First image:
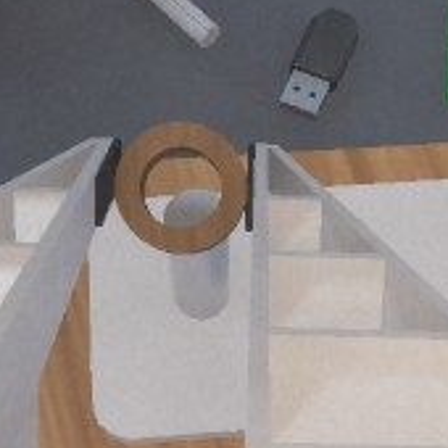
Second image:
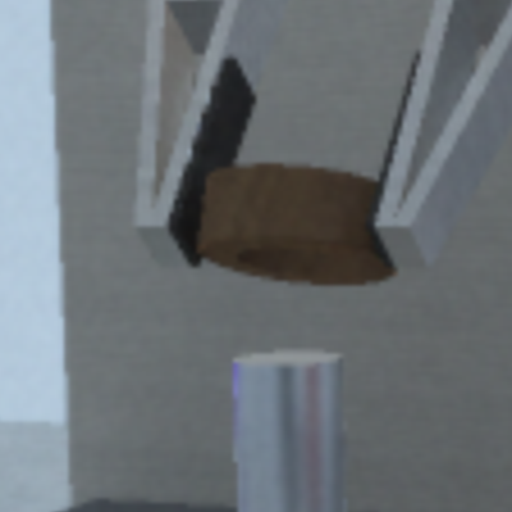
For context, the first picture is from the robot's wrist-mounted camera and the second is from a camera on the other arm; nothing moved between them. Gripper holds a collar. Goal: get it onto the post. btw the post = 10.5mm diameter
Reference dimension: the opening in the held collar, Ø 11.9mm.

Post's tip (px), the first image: (196, 218)
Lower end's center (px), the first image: (183, 191)
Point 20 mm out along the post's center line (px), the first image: (191, 163)
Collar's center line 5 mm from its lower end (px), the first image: (181, 188)
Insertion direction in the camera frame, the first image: [-0.08, 0.38, 0.92]
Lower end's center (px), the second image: (298, 262)
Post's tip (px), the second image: (287, 358)
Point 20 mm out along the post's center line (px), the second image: (280, 153)
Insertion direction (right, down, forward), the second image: [0.03, 1.00, 0.09]
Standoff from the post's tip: 9 mm
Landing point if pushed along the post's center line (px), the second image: (301, 359)
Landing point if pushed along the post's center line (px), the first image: (186, 216)
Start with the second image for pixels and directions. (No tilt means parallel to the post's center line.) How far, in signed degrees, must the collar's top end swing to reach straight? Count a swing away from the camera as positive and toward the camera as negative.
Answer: -18°
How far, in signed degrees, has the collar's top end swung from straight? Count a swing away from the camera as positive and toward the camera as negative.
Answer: +18°
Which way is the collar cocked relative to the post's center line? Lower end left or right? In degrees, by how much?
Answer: 8 degrees left
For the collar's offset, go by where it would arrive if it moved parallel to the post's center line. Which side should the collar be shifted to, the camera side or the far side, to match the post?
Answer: The far side, 1 mm.
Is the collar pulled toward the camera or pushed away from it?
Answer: pulled
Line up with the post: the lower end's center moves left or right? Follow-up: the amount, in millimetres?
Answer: 1 mm left
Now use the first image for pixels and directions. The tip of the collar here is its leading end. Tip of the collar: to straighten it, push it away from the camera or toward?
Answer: Toward
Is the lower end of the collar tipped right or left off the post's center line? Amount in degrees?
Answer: 3 degrees right
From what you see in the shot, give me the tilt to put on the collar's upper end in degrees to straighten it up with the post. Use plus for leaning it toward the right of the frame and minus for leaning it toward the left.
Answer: 3°
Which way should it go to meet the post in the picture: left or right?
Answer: Right
